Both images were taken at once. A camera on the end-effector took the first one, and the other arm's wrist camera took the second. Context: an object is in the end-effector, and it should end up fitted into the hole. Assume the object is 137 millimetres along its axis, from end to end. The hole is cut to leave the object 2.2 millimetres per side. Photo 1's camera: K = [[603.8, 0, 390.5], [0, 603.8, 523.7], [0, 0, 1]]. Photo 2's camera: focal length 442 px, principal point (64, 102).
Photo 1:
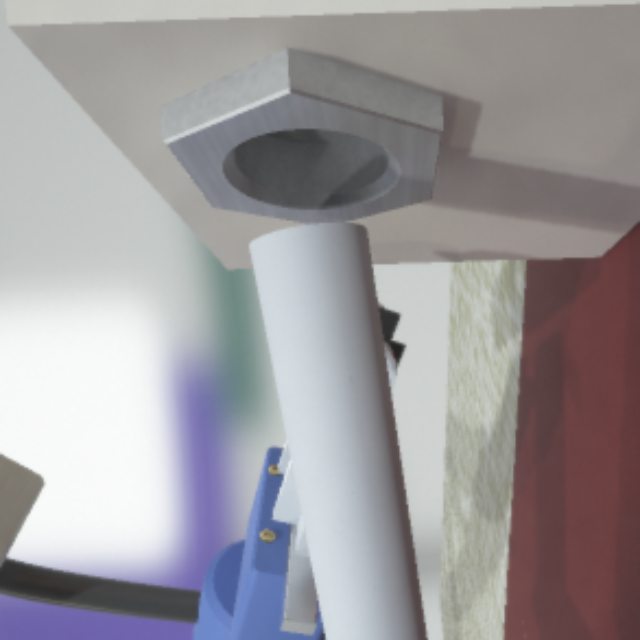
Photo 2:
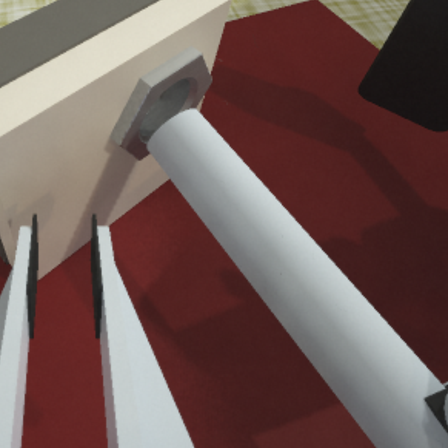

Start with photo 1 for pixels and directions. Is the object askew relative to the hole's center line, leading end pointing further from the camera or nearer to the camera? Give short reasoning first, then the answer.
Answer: If it were straight, the object would be seen about 72° from end-on
It's seen about 79° from end-on
Its tail end leans 79 - 72 = 7° further from the camera, so its leading end points nearer to the camera
=> Nearer
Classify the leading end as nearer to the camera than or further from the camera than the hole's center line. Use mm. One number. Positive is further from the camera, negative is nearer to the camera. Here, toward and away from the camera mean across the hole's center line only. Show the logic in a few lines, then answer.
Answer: Photo 1: leading end at (308, 238), hole at (313, 175)
Photo 2: leading end at (172, 130), hole at (169, 111)
Let g be the gap along the axis, d the offset away from photo 1's camera, and s the offset to the right in photo 1
s ≈ -1.3 mm
In photo 1 it looks 10.3 mm out along the axis: 0.92 g + 0.39 d = 10.3
In photo 2 it looks 4.5 mm across the axis (down is positive): 0.74 d + 0.67 s = 4.5
Solving: g = 8.1 mm, d = 7.3 mm
=> 7.3
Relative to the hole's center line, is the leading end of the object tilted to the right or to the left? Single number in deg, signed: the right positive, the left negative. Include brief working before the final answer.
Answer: Leading end at (308, 238)
50 mm back along its center line: (352, 496)
If it were straight, that would be at (321, 504)
The difference has a component of 32.8 px to the right
At about 4.94 px/mm, that's 32.8 / 4.94 = 6.6 mm
Its tail end leans asin(6.6 / 50) = 8° that way, so its leading end points to the left
=> -8
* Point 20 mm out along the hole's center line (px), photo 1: (318, 294)
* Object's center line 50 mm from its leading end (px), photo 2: (276, 256)
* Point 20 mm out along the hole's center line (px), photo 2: (211, 145)
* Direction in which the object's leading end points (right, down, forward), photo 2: [-0.49, -0.71, 0.50]
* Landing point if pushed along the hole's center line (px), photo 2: (156, 116)
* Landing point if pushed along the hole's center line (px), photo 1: (306, 193)
